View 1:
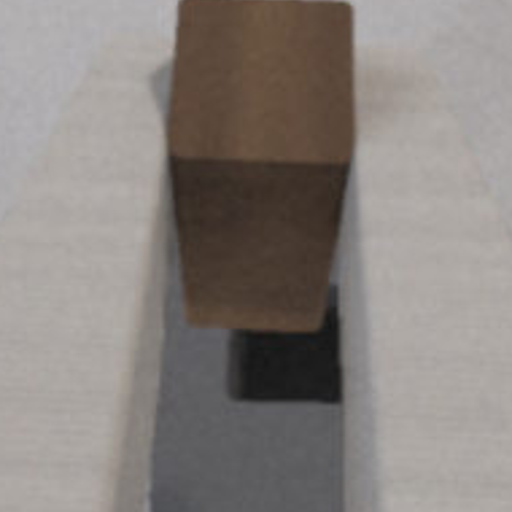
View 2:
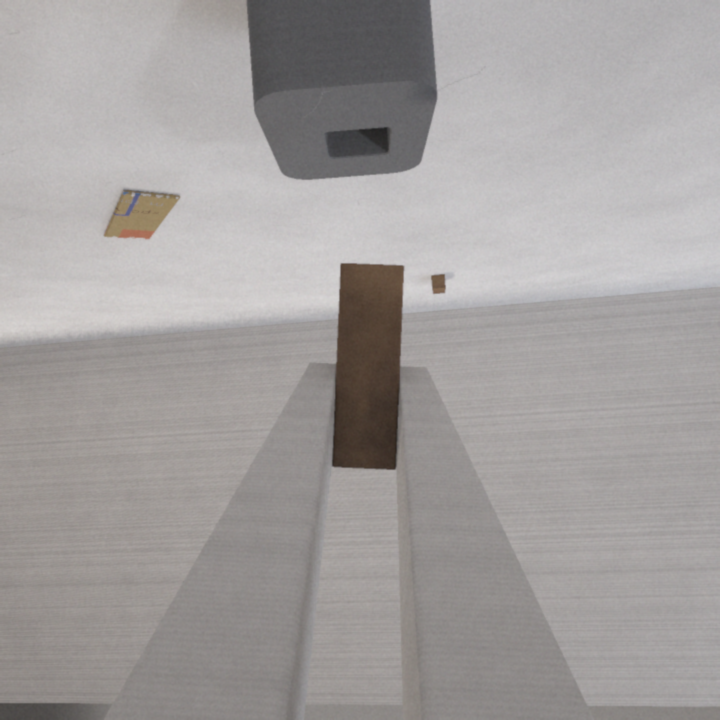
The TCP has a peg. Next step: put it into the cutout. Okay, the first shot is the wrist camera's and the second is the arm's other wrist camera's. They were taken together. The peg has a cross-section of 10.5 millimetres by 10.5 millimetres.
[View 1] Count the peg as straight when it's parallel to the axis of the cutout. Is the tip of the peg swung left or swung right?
It's swung left.
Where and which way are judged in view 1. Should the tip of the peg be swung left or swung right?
It should be swung right.
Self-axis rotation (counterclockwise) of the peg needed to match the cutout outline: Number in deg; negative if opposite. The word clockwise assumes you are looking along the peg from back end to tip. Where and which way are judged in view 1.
0.0
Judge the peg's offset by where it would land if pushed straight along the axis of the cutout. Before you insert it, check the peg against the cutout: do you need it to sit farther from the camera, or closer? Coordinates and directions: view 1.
Closer
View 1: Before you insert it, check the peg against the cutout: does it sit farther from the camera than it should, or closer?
Farther
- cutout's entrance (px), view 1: x=288, y=342
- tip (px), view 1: x=255, y=263
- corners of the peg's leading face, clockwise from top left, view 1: x=192, y=197, x=324, y=203, x=321, y=332, x=184, y=326
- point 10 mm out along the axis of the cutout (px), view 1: x=278, y=311
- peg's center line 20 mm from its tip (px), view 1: x=259, y=164
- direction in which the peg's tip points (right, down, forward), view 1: [-0.01, 0.47, 0.88]
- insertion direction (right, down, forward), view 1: [0.11, 0.46, 0.88]
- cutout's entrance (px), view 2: x=358, y=143
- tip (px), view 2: x=372, y=269
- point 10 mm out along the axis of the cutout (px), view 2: x=362, y=201
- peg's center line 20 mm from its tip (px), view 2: x=367, y=386
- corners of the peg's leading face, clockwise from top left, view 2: x=340, y=262, x=404, y=265, x=400, y=275, x=343, y=273
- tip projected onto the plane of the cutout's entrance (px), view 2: x=363, y=144
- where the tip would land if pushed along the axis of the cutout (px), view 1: x=279, y=337
